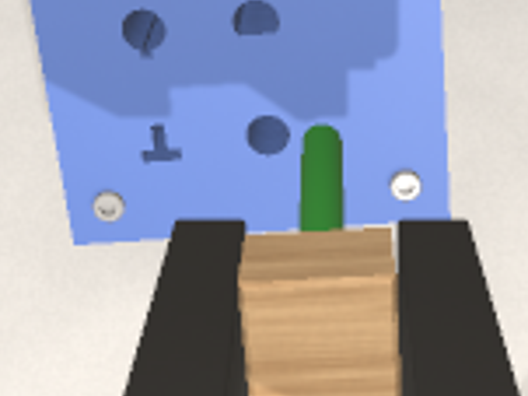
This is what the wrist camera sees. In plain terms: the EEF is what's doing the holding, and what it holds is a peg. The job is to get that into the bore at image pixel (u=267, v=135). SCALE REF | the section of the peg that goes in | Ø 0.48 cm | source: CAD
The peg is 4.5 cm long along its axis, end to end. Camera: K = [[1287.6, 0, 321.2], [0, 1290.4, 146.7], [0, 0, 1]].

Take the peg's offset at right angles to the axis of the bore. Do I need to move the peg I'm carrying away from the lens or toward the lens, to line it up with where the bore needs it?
I need to move it away from the lens.
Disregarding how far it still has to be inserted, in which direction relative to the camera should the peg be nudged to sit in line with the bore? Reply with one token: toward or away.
away
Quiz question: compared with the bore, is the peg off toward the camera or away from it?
Toward it
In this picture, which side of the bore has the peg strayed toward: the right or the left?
It has strayed toward the right.
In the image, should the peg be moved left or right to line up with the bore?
Left
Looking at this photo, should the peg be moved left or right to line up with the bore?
It should be moved left.
